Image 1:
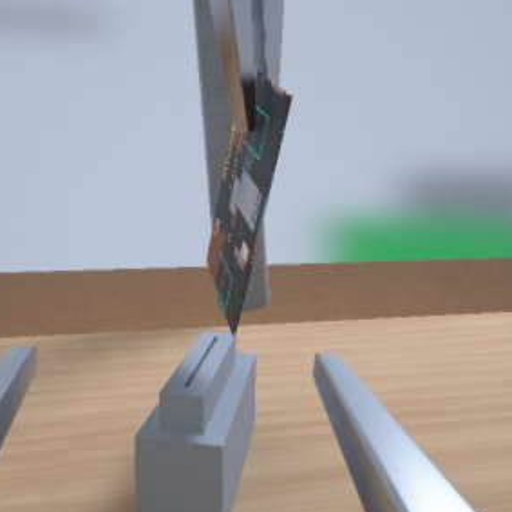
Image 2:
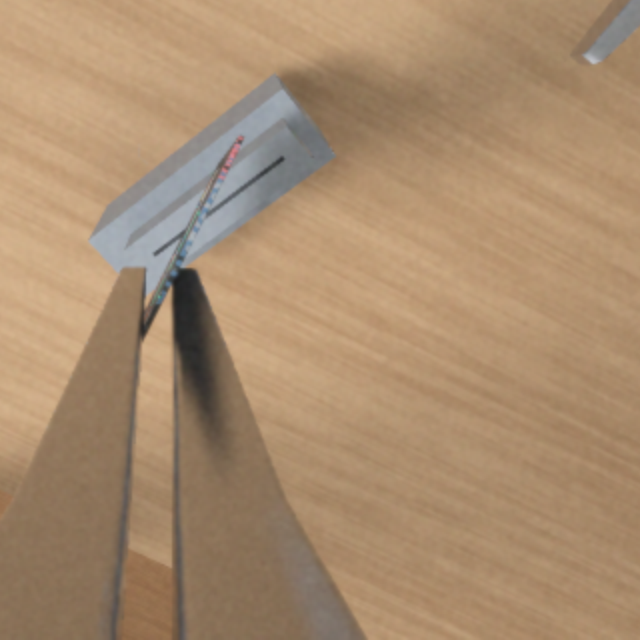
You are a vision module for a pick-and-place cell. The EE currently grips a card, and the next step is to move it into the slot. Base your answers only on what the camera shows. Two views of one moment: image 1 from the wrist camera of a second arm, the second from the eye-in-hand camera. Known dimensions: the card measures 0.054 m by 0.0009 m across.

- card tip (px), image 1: [218, 296]
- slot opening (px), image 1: [203, 358]
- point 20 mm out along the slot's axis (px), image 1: [203, 309]
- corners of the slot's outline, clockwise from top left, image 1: [214, 337], [218, 337], [188, 386], [184, 385]
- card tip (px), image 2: [178, 246]
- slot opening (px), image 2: [216, 207]
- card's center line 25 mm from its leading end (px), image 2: [175, 254]
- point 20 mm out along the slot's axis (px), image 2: [215, 231]
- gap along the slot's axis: 22.8 mm
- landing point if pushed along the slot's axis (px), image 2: [184, 217]
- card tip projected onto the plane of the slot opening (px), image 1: [218, 350]
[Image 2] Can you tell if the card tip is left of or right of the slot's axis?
left
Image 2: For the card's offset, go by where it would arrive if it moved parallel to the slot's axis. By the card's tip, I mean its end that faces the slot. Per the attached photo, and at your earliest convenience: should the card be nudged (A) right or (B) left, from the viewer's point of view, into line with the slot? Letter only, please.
A
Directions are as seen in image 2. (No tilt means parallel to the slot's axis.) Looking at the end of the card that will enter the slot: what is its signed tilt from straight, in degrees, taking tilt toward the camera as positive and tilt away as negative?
-19.9°
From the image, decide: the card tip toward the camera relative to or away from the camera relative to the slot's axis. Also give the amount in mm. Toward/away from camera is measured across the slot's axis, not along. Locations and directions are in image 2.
5.0 mm away
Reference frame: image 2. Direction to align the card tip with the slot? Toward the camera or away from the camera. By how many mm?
5.0 mm toward
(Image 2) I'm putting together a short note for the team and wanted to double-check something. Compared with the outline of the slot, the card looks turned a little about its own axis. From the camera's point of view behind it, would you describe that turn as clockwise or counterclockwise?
Counterclockwise
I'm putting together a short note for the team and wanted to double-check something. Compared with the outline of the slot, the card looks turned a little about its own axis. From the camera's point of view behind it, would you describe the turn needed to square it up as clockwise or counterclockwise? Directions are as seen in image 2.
Clockwise
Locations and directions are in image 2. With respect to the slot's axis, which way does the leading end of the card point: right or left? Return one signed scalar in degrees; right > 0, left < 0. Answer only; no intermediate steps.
-0.9
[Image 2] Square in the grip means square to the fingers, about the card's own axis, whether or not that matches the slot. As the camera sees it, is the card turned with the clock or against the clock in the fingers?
with
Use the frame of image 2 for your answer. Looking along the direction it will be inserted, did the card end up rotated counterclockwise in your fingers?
No
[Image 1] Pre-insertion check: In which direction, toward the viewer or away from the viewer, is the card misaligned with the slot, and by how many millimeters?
Away from the viewer, 9.7 mm
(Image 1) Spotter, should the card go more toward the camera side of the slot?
Yes
